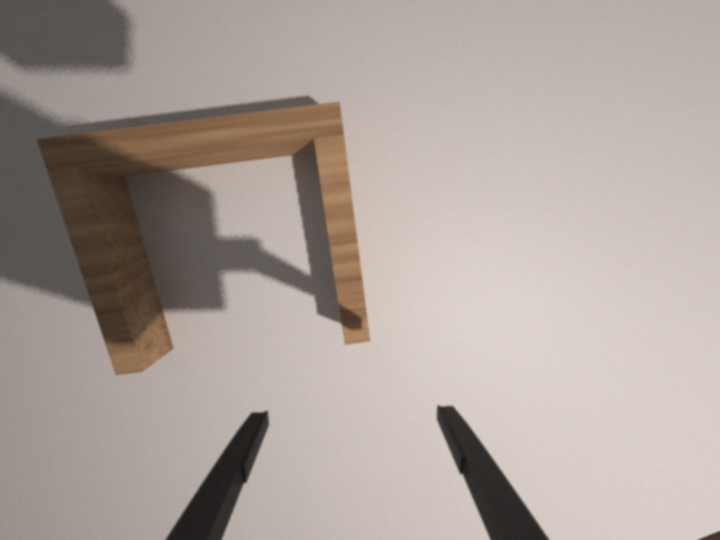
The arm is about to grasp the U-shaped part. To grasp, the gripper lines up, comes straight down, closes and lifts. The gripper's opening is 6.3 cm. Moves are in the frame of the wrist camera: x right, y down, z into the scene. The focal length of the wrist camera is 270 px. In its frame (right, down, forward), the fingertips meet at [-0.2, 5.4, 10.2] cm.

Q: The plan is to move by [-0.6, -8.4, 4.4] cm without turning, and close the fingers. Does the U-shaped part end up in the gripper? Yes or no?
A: Yes

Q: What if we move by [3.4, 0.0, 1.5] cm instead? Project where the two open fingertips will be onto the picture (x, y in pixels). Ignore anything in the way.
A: [360, 398] and [505, 393]
